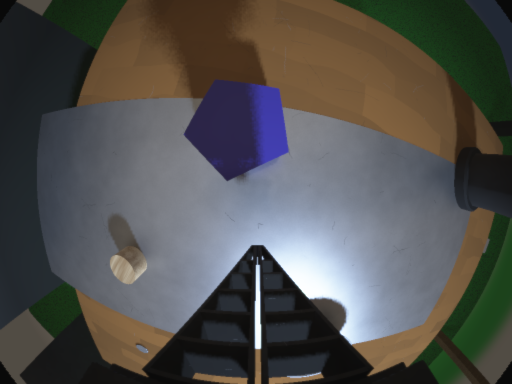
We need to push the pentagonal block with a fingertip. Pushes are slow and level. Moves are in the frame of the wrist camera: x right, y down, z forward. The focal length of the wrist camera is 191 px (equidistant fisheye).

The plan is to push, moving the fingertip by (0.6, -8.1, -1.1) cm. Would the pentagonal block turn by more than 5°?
Yes.

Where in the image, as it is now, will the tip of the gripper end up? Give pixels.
(266, 125)

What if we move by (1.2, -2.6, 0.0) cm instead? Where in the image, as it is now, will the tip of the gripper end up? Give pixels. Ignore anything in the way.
(275, 211)

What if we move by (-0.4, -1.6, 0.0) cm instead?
(251, 226)

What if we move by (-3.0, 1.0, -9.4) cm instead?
(153, 363)

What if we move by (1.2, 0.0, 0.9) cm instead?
(274, 245)
